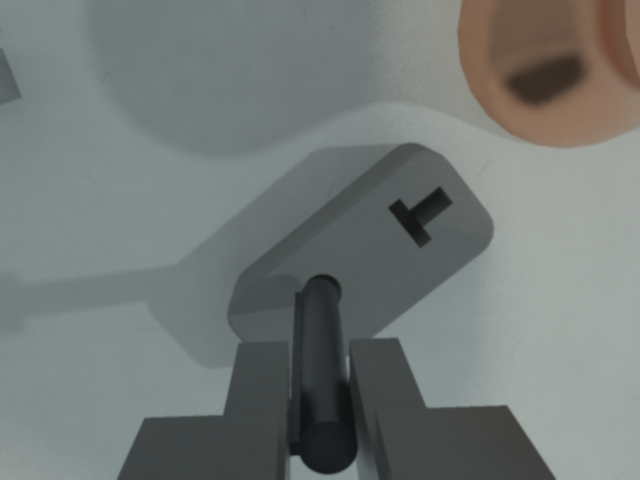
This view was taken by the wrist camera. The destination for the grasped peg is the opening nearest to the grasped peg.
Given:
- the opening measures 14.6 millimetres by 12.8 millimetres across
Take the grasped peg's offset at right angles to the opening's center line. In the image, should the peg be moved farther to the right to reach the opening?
Yes
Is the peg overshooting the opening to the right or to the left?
left
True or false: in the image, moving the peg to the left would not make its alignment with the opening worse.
False
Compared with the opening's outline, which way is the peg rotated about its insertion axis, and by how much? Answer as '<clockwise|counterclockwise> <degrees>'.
clockwise 38
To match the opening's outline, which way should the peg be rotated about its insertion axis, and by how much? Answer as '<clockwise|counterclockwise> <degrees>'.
counterclockwise 38
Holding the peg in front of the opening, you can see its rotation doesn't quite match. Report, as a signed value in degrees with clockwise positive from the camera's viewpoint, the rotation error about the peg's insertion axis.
+38 degrees
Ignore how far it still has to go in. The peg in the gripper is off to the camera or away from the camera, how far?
To the camera, 2.1 mm.
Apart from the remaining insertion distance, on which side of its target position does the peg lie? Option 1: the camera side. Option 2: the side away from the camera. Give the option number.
1
